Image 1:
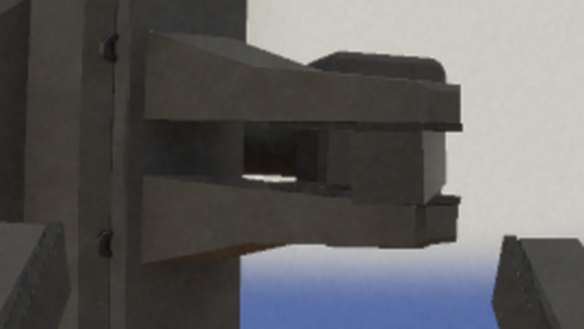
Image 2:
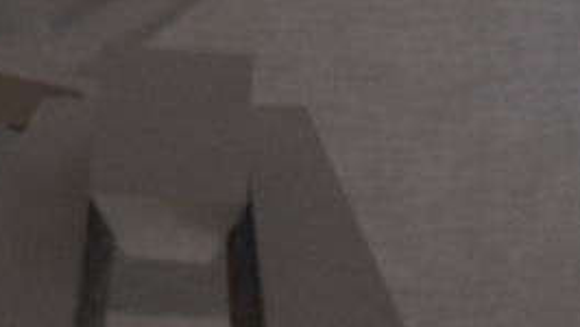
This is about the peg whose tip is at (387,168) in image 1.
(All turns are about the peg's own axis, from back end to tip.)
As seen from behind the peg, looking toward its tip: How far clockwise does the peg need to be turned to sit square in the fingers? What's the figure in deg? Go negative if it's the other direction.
-2
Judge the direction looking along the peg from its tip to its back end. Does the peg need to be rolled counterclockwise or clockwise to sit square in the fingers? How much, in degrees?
clockwise, 2 deg
